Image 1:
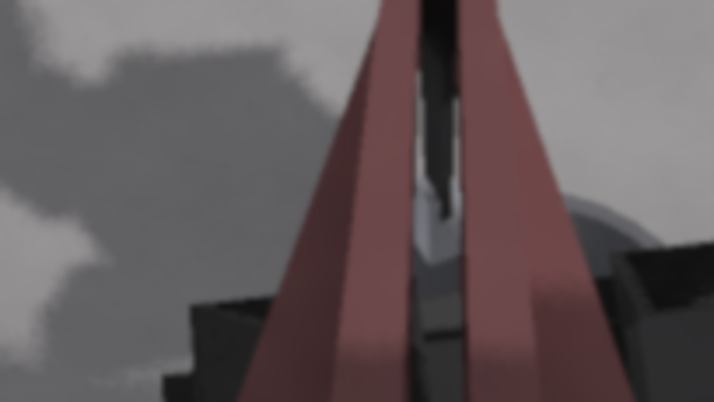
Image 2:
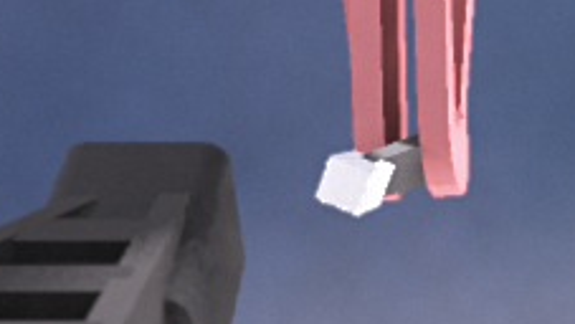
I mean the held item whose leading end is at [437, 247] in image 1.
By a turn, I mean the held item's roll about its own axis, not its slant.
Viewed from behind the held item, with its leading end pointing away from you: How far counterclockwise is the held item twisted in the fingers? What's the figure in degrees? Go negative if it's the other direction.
26
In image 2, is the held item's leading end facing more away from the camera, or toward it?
toward
